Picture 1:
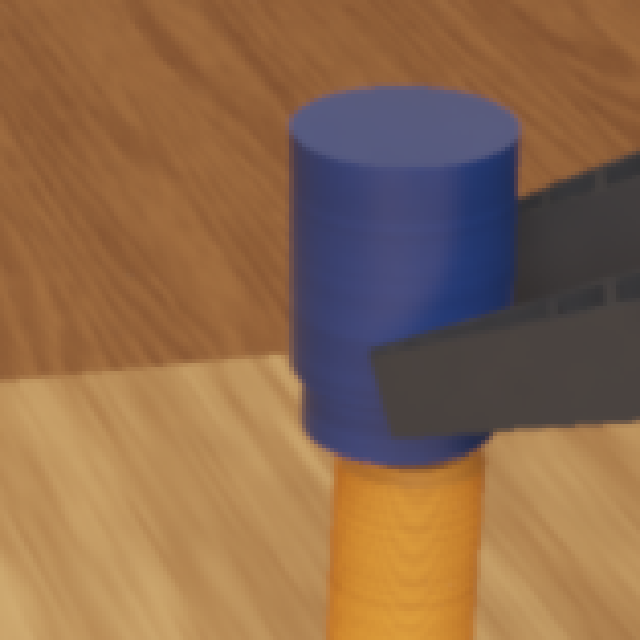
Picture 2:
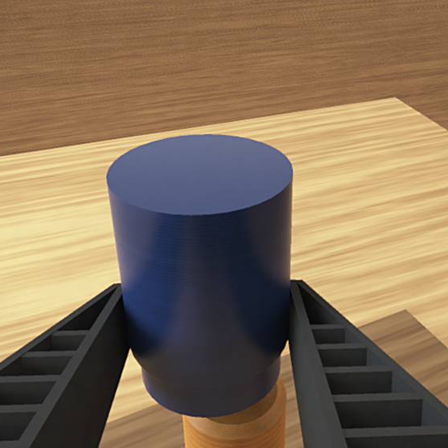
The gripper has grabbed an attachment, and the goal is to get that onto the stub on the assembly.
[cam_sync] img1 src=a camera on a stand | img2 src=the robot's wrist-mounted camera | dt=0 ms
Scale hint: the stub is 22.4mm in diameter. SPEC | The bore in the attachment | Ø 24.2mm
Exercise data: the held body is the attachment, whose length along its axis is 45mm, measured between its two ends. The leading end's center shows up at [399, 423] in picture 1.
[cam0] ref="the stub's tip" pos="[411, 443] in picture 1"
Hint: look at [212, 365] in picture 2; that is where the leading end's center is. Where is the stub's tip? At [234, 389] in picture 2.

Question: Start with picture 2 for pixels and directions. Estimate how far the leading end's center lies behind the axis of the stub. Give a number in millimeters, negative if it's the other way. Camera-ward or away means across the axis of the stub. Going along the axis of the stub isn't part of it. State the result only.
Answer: +2
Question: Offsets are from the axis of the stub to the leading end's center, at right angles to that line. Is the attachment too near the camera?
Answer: No
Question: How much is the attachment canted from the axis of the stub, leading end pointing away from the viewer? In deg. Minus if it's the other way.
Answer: -2
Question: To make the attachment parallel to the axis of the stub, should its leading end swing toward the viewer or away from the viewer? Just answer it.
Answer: Away
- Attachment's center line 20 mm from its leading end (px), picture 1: [401, 295]
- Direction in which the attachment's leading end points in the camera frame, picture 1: [0.00, 0.86, 0.50]
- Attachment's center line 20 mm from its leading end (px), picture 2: [207, 288]
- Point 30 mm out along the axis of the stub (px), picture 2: [231, 276]
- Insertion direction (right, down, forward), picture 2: [-0.02, 0.85, 0.53]
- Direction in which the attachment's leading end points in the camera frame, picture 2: [-0.01, 0.87, 0.50]
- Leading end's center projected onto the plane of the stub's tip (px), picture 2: [212, 383]
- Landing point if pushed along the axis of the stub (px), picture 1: [397, 456]
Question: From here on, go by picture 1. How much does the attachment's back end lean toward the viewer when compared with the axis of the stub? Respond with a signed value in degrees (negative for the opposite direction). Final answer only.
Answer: 0
